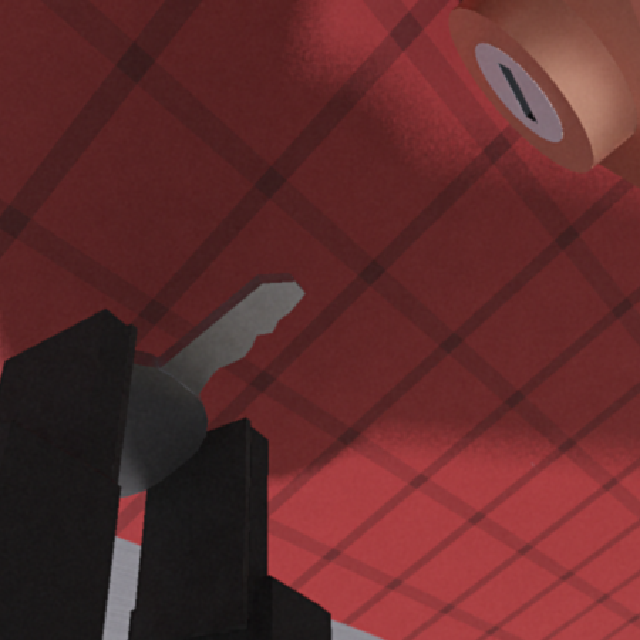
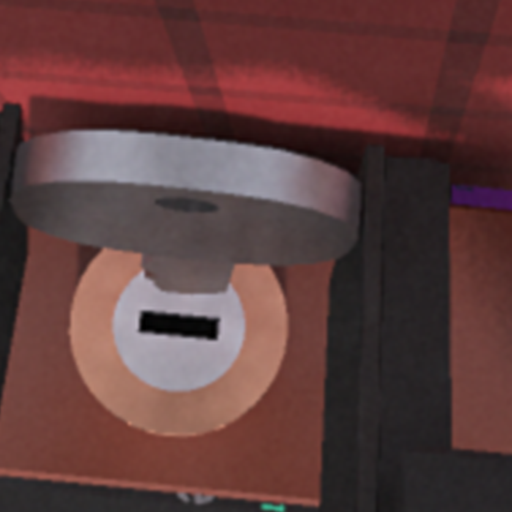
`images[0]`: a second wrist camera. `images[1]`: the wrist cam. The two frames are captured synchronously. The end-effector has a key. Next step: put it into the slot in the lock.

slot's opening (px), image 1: (518,93)
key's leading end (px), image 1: (297,283)
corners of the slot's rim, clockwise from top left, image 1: (497,61), (510,68), (538,123), (525,116)
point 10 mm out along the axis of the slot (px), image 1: (446,157)
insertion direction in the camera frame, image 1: [0.72, -0.63, -0.27]
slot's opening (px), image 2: (179,325)
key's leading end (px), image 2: (178,281)
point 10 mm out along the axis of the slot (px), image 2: (177,315)
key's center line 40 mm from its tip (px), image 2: (190,172)
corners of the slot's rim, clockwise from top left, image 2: (140,309), (220,318), (217,340), (137,332)
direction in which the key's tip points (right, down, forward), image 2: [-0.09, 0.21, 0.97]
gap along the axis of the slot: 32 mm
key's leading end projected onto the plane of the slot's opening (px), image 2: (183,320)
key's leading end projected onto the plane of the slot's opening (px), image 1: (514,89)
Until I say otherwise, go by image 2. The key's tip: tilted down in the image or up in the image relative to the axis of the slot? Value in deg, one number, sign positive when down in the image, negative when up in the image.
2
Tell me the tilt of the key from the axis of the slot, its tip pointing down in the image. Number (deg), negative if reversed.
2
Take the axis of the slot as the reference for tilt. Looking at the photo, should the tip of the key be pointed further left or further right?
It should be pointed further right.
